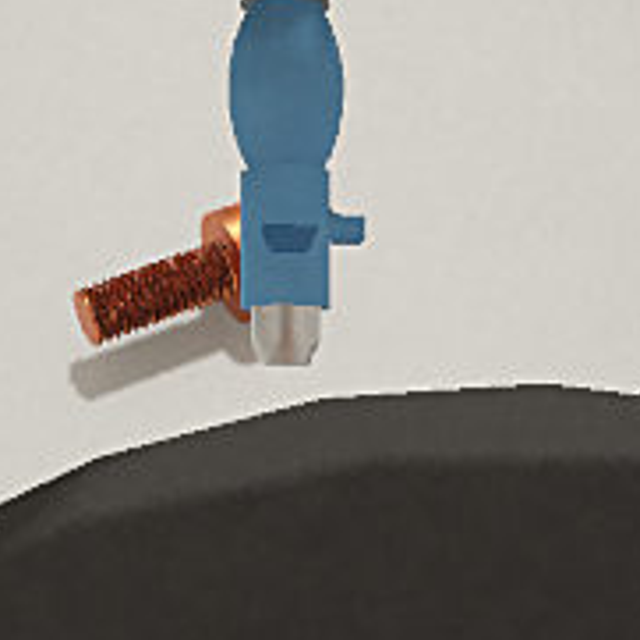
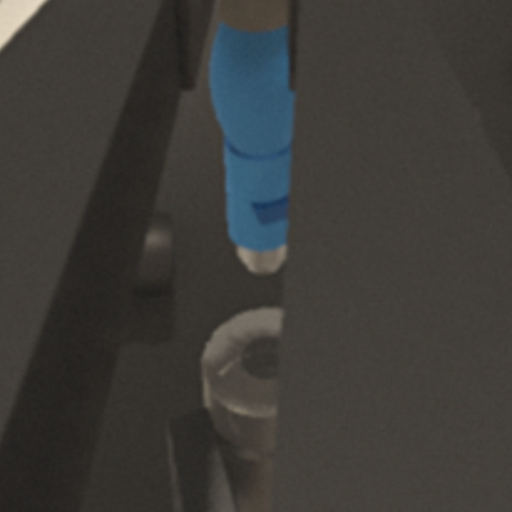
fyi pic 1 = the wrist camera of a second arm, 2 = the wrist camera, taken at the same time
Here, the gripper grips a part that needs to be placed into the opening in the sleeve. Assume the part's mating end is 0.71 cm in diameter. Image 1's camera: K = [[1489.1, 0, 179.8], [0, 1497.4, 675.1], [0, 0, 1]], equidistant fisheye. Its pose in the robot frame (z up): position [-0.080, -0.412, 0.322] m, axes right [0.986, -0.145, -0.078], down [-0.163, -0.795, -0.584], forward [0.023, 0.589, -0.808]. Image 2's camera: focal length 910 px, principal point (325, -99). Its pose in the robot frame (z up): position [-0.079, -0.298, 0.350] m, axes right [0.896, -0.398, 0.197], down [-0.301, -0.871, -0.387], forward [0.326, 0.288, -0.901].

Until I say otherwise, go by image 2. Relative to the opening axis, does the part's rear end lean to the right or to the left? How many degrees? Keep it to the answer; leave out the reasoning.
0°
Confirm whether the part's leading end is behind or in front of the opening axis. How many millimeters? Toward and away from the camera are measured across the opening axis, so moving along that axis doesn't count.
0.0 mm
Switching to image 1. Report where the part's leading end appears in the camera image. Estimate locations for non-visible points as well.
(285, 365)
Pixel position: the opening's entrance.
(285, 536)
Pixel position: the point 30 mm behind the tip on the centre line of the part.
(285, 77)
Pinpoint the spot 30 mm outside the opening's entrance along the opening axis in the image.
(285, 242)
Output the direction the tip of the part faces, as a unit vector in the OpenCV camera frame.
[0.00, 0.99, 0.15]
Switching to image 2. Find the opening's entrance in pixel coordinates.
(267, 357)
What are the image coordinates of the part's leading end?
(264, 261)
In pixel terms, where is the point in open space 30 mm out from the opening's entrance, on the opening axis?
(261, 184)
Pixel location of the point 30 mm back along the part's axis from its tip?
(259, 68)
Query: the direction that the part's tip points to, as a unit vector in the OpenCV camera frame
[0.00, 0.93, 0.37]
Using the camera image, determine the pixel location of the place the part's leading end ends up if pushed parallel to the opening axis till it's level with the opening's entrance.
(267, 357)
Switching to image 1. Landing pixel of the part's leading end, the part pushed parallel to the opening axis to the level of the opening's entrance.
(285, 536)
